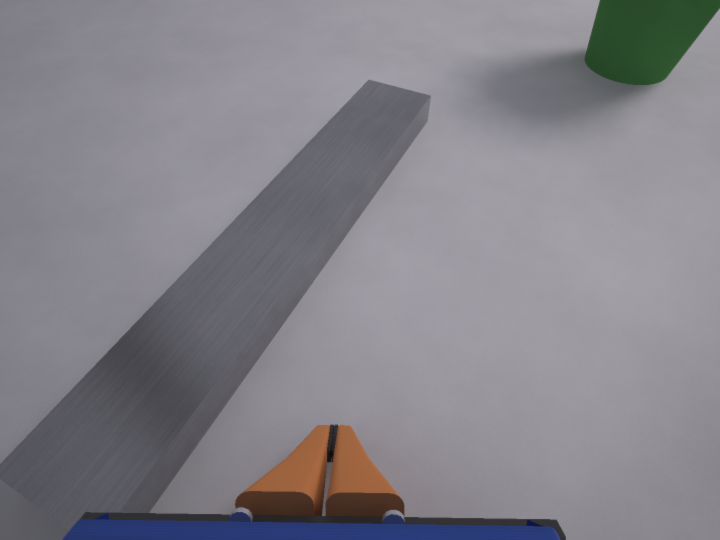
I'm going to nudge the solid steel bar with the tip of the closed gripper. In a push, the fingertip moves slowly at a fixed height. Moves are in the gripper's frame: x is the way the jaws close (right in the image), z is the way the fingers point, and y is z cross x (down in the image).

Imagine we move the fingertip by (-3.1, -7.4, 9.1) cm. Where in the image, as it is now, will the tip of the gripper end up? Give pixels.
(286, 198)

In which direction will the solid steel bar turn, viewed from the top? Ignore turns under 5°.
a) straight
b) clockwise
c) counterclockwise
a

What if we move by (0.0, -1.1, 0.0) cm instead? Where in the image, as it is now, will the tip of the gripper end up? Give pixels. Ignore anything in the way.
(333, 400)

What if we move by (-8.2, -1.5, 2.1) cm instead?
(128, 361)

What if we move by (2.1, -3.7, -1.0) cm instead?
(400, 344)
